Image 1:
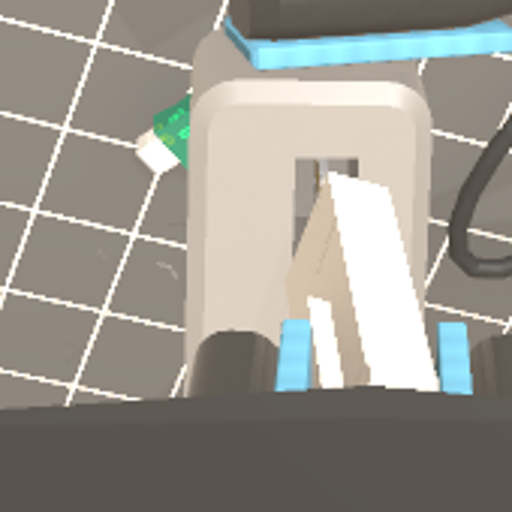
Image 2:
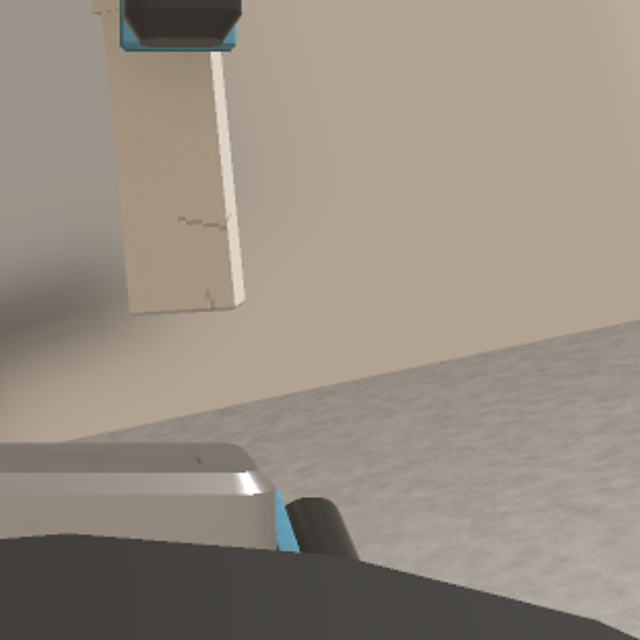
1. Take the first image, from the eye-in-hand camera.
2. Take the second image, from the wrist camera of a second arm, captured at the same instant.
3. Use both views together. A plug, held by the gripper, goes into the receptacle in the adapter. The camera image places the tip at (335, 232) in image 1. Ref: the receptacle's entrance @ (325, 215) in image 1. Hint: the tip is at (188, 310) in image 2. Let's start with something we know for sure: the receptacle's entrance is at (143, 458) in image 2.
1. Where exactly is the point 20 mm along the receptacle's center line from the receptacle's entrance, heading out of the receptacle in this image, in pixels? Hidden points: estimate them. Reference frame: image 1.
(339, 329)
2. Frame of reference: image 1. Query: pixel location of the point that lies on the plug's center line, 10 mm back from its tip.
(349, 305)
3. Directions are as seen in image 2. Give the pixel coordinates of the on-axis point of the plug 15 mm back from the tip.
(171, 134)
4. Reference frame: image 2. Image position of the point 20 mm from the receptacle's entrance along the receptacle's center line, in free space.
(142, 220)
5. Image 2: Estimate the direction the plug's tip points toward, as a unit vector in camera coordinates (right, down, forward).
[0.09, 1.00, -0.03]
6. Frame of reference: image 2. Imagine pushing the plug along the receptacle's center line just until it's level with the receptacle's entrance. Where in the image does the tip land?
(189, 458)
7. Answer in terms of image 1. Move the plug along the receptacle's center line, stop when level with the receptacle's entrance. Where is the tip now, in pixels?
(326, 168)
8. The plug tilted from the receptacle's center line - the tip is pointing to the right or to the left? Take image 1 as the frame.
Left
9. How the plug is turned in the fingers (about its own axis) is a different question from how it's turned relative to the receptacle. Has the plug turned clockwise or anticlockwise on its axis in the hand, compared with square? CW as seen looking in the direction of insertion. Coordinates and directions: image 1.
Clockwise
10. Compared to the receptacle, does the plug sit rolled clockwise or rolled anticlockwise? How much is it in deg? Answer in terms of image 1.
18° clockwise
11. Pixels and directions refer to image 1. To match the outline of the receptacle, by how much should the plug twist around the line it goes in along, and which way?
Anticlockwise, 18°.
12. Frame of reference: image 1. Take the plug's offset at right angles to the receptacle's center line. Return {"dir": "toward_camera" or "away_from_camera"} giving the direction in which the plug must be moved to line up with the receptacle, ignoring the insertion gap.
{"dir": "away_from_camera"}
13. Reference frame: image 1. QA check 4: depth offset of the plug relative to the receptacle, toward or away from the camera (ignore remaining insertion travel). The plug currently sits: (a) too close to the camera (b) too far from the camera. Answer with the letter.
a
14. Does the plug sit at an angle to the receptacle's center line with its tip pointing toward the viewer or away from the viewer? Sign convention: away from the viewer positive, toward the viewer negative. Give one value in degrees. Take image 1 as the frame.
-6
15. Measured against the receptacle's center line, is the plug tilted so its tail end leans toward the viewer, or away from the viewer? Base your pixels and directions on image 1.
Away
